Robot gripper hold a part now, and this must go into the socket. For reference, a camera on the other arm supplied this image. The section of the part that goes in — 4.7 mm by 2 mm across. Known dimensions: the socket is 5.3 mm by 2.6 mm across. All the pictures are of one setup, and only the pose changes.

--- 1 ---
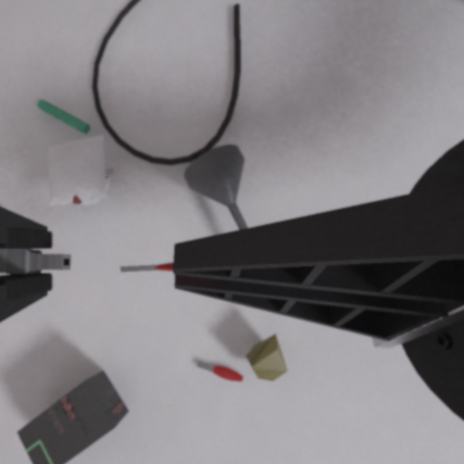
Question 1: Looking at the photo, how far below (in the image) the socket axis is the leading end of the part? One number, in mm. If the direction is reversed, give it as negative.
2.2

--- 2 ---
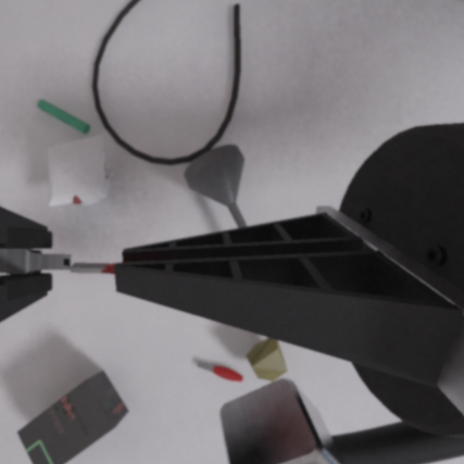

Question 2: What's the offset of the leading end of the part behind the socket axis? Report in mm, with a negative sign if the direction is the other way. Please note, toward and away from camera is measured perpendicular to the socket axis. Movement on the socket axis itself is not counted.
3.5

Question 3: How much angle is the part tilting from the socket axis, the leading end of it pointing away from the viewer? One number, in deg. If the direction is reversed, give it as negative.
1

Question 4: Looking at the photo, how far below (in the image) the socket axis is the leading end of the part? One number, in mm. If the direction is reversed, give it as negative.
1.9

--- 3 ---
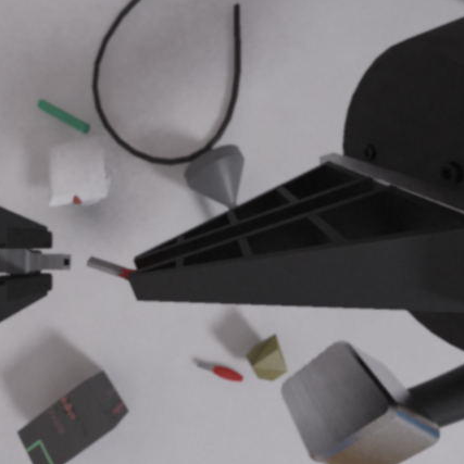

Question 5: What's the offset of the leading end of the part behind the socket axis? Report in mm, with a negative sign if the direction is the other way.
2.6

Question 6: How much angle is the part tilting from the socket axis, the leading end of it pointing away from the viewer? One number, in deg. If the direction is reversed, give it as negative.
-7

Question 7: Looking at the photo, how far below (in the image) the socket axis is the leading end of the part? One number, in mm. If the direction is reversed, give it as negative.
-0.6

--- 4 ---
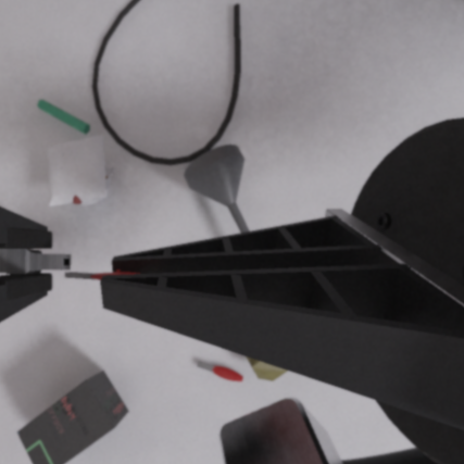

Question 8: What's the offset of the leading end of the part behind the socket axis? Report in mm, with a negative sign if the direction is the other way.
-0.3

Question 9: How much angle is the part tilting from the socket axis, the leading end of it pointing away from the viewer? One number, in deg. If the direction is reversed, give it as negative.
21

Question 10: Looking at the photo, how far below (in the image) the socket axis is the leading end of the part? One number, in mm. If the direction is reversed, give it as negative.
4.4

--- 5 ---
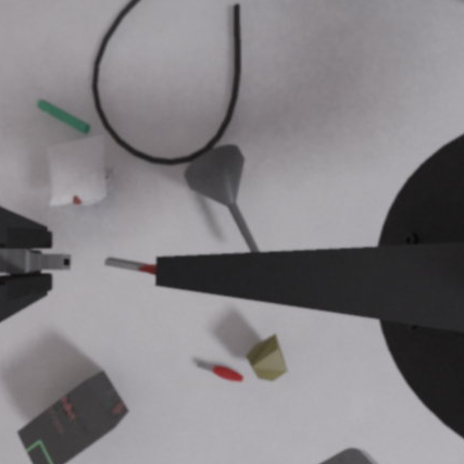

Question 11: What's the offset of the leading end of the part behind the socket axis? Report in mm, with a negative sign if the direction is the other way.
-1.7

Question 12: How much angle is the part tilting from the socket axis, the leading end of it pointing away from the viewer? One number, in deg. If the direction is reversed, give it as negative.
0

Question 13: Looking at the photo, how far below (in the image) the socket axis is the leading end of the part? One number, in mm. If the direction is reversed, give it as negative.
-0.6

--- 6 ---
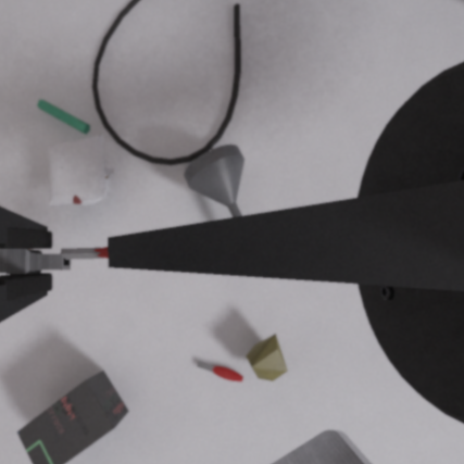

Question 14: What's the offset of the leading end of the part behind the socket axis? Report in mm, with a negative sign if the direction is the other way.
-7.3

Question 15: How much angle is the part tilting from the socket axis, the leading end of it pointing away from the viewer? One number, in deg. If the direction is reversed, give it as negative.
2

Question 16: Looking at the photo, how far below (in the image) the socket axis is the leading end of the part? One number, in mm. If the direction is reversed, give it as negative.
-2.7

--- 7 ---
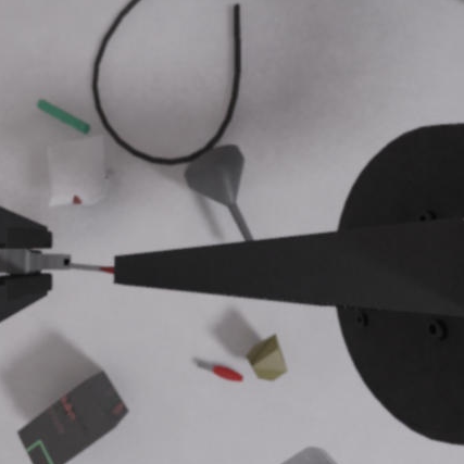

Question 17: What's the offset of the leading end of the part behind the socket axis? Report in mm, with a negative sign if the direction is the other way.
1.2

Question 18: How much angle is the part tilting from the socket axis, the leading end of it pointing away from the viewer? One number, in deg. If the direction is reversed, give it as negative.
0

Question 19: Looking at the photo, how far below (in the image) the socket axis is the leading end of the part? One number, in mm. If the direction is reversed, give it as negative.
1.4

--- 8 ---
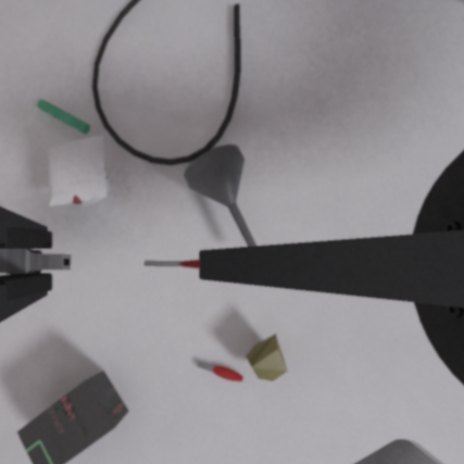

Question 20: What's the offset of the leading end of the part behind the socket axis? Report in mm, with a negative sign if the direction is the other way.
0.0

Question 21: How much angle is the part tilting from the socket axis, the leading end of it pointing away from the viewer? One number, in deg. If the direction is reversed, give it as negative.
0

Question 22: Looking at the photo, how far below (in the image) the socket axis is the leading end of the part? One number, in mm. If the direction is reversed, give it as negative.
0.0
